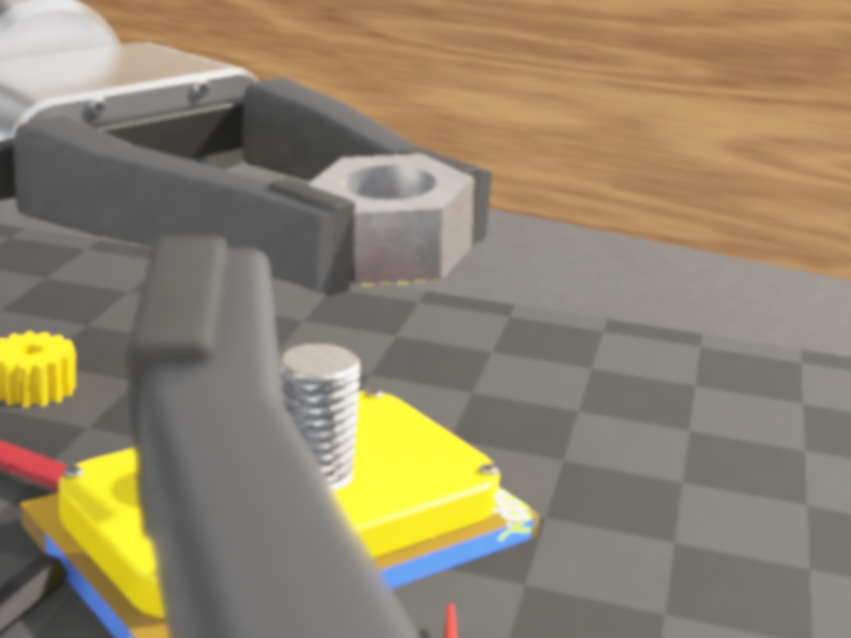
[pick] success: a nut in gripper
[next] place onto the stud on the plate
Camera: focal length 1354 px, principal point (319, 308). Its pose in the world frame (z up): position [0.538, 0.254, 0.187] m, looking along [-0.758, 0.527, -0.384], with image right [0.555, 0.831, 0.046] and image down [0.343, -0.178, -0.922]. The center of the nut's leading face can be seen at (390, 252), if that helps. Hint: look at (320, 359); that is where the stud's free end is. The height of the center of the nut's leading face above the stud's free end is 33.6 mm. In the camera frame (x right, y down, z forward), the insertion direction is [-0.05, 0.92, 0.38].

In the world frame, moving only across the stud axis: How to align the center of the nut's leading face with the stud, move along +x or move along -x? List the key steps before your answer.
Move right ≈ -14.8 mm, along [0.59, 0.80, 0.00]
Move farther from the camera ≈ 13.6 mm, along [-0.80, 0.59, 0.00]
x: -14.8 × 0.59 + 13.6 × -0.8 = -19.6 mm
Answer: -x

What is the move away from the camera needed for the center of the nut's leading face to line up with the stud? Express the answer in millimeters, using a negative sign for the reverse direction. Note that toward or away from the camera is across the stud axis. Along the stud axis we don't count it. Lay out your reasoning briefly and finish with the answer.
Lower end at (390, 252), stud at (320, 359)
Gap along the axis ≈ 33.6 mm
Pushed straight on, it lands at (380, 387)
Its miss has a component of 24.2 px closer to the camera
Scale that way ≈ 1.79 px/mm
Offset = 24.2 / 1.79 = 13.5 mm
Answer: 13.5

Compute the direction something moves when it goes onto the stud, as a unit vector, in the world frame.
[0.00, 0.00, -1.00]

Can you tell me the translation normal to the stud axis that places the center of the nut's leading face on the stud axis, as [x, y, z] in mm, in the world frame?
[-19.7, -3.9, 0.0]

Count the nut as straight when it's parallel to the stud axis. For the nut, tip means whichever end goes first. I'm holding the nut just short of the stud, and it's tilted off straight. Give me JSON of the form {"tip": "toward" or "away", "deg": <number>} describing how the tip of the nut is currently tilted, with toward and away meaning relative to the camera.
{"tip": "away", "deg": 5}

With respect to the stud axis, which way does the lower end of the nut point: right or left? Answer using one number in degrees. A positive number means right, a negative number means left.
4

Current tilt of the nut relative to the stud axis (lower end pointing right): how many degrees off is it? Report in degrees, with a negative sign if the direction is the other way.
4

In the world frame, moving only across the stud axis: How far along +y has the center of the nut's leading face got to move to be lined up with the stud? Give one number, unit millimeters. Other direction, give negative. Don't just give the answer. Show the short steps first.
Move right ≈ -14.8 mm, along [0.59, 0.80, 0.00]
Move farther from the camera ≈ 13.6 mm, along [-0.80, 0.59, 0.00]
y: -14.8 × 0.8 + 13.6 × 0.59 = -3.8 mm
Answer: -3.8

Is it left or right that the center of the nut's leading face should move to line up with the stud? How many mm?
14.8 mm left

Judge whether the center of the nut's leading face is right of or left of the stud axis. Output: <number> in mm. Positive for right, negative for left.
14.8

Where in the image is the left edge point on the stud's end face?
(283, 357)

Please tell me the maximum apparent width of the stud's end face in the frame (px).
74

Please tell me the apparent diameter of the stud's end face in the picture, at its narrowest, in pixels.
31

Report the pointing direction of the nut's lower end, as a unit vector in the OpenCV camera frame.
[0.03, 0.89, 0.45]
